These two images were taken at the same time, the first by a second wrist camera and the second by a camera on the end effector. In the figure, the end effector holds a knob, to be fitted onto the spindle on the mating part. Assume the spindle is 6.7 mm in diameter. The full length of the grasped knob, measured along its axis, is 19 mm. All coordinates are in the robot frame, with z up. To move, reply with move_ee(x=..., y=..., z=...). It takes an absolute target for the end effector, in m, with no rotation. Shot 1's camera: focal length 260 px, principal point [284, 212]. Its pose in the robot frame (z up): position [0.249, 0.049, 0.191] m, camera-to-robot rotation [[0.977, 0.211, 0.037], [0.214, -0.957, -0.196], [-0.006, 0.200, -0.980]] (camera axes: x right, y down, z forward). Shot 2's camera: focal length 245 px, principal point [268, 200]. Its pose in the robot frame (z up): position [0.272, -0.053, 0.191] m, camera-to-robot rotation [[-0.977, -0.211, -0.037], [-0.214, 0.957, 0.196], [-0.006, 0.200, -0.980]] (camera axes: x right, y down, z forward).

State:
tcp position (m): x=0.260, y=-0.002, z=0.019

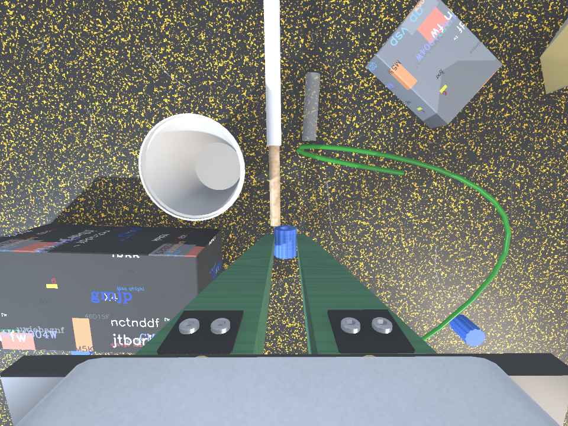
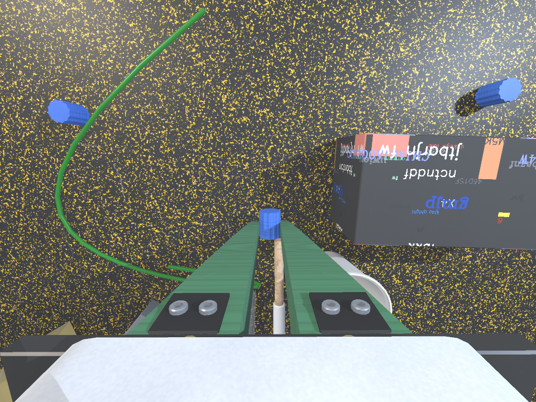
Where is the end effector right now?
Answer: x=0.260, y=-0.002, z=0.019
